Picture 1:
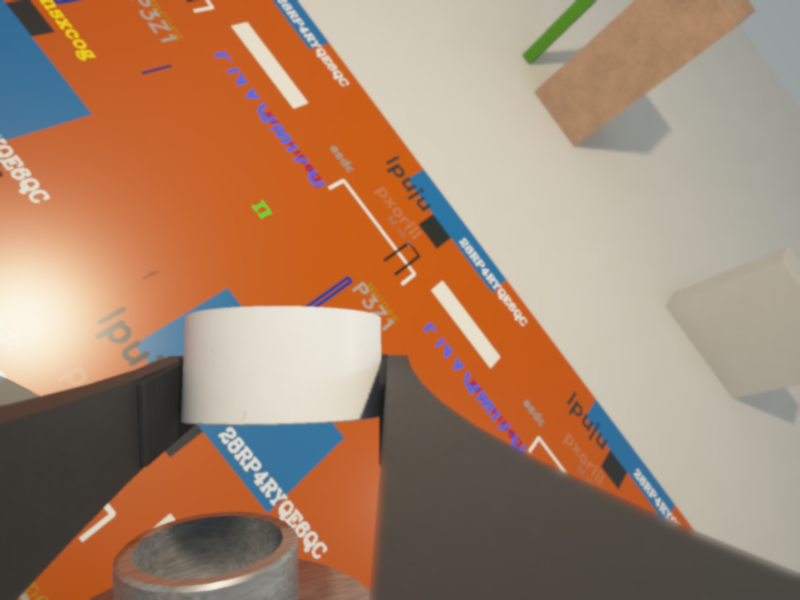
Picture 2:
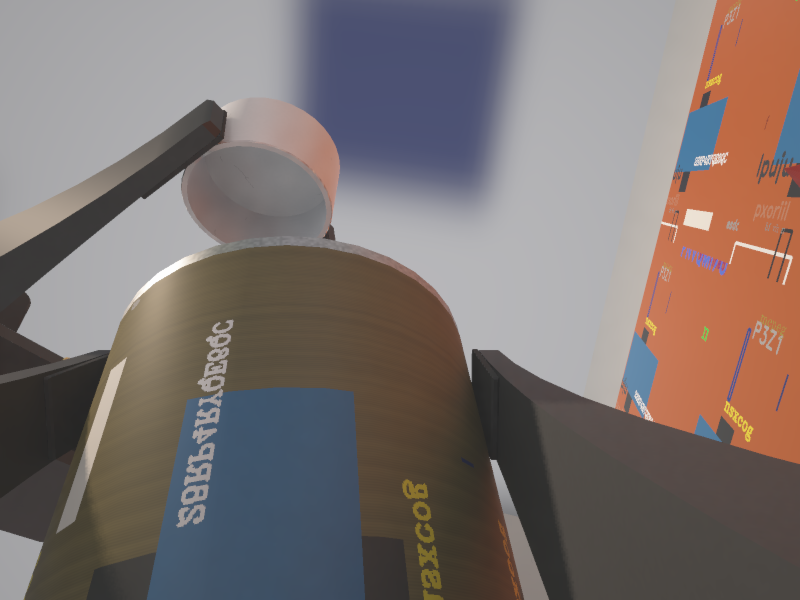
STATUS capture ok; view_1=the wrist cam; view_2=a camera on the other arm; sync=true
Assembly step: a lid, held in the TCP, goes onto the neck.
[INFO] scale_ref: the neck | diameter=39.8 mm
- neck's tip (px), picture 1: (210, 543)
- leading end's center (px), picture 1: (284, 418)
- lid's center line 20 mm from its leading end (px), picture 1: (286, 330)
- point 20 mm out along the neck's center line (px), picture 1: (210, 456)
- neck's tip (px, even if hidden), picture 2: (299, 305)
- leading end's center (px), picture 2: (257, 205)
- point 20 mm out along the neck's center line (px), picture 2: (300, 258)
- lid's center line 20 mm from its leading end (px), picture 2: (270, 165)
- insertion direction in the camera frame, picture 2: [0.10, 0.70, -0.71]
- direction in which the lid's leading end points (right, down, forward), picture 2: [-0.03, 0.75, -0.66]
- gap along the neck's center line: 29.1 mm
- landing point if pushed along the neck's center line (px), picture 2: (248, 271)
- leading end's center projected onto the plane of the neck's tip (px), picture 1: (285, 546)
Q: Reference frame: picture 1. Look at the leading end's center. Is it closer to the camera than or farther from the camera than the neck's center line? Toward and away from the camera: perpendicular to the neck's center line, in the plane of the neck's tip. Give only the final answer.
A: closer
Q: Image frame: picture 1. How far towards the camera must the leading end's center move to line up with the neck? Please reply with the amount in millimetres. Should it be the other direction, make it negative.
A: -6.3
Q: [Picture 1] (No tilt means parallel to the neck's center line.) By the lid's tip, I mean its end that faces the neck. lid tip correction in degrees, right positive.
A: 2
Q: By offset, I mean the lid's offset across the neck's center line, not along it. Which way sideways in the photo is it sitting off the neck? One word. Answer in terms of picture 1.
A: right
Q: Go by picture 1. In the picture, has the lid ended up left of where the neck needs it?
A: No
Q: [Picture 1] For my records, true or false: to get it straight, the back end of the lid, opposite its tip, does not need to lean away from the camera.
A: True
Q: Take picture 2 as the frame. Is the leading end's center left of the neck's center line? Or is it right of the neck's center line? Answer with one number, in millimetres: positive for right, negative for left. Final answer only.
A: -13.7
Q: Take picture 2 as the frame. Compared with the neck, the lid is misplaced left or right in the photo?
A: Left
